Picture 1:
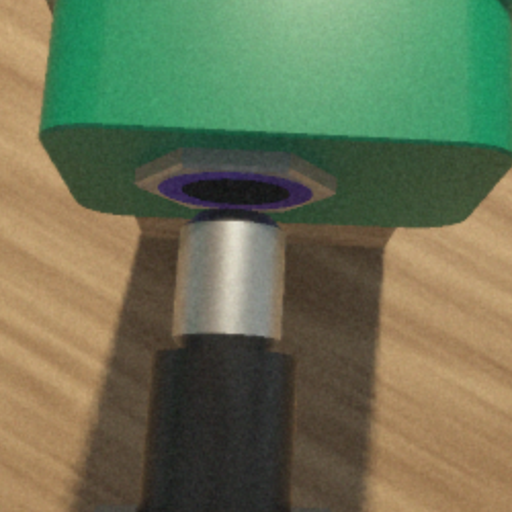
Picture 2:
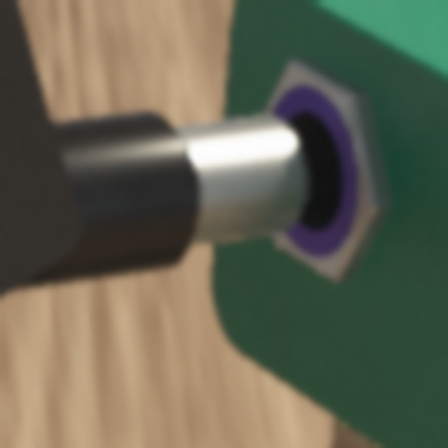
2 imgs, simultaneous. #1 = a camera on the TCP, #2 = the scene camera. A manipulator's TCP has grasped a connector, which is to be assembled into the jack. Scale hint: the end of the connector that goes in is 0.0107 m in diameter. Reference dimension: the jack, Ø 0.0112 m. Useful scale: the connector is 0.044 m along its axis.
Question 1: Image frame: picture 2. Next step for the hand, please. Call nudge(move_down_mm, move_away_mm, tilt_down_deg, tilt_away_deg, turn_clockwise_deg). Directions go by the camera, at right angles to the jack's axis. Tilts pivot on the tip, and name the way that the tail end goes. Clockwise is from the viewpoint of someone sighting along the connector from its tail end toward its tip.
nudge(0.2, 0.1, 0, 0, 0)
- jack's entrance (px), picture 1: [236, 191]
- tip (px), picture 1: [234, 216]
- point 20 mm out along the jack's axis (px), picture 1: [223, 391]
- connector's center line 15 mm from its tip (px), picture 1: [224, 366]
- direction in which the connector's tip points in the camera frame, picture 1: [0.02, -0.95, 0.33]
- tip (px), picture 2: [286, 173]
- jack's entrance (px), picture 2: [311, 171]
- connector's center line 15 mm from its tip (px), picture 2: [146, 191]
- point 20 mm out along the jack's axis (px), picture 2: [124, 196]
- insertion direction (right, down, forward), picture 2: [0.83, -0.20, 0.52]
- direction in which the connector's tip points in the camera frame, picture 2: [0.83, -0.20, 0.52]
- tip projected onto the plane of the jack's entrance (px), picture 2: [311, 169]
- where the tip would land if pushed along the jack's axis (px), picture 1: [235, 191]

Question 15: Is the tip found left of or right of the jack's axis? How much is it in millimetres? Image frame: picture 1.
0.0 mm
